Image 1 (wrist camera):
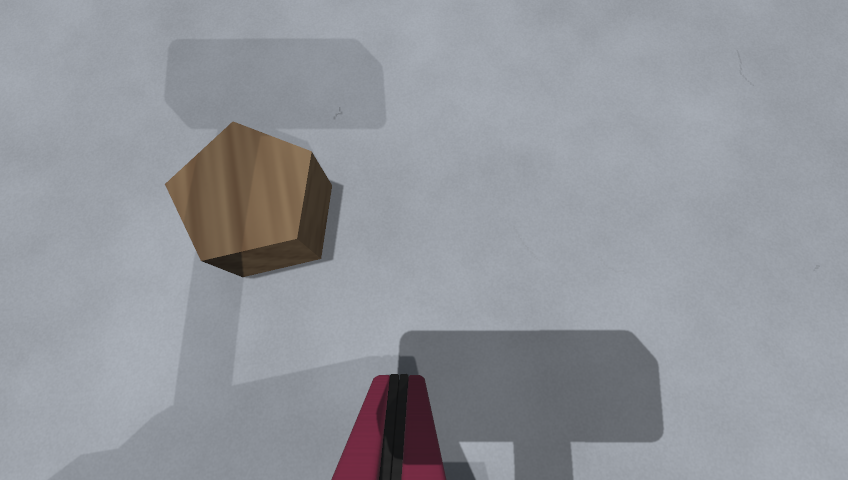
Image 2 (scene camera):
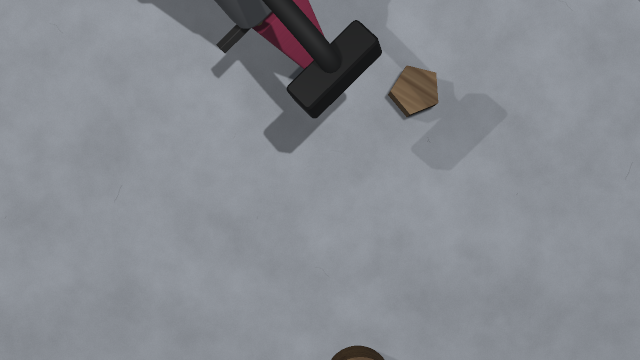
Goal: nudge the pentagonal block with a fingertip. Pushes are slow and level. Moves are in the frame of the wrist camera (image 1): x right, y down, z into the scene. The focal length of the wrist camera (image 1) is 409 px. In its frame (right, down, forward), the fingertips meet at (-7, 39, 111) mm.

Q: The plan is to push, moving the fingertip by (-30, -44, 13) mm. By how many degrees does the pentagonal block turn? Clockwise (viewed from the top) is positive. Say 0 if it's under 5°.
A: -10

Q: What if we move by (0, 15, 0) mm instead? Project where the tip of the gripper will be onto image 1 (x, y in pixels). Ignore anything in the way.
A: (400, 440)

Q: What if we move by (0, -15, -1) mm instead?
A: (399, 329)

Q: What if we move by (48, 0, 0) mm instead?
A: (576, 383)
